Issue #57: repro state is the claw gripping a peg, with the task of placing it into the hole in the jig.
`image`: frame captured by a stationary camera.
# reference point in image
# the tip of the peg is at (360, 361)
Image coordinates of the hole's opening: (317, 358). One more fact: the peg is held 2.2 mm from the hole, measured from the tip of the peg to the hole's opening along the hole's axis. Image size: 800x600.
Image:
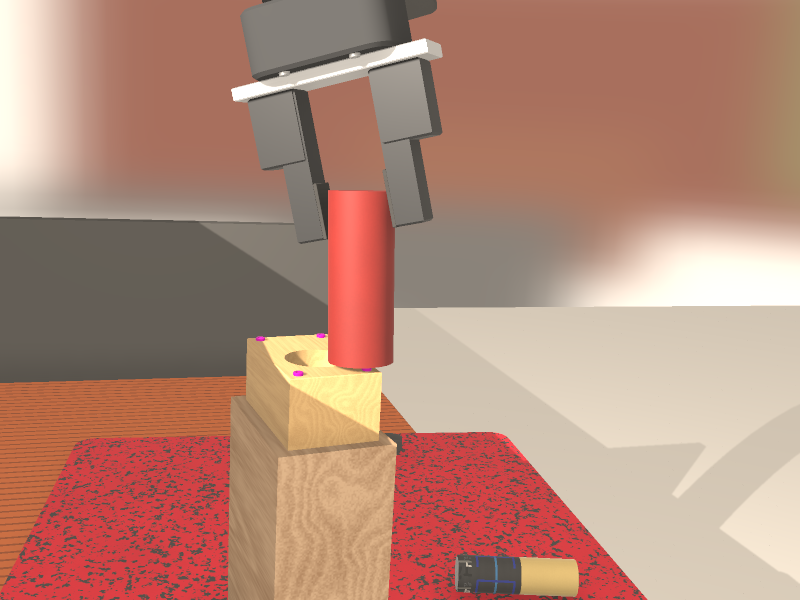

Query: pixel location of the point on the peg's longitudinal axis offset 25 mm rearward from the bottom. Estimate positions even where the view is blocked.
(361, 308)

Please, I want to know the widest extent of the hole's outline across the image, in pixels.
65

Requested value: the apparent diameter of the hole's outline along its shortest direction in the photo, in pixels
17

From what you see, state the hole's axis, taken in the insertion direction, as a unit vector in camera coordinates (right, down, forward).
[-0.05, 0.98, 0.20]

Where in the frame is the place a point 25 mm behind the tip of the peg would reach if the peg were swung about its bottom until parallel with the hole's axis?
(363, 308)

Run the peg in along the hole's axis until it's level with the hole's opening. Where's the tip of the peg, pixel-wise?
(360, 365)

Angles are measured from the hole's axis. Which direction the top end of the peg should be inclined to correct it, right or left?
It should be inclined to the right.

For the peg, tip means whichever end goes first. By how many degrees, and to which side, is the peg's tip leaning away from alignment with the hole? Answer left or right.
2 degrees, right

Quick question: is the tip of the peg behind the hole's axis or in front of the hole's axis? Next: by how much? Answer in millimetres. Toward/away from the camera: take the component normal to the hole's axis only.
11 mm in front

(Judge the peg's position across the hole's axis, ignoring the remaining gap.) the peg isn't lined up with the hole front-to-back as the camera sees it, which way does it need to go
back, away from the camera

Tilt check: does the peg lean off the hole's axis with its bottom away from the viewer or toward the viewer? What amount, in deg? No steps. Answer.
3 degrees toward
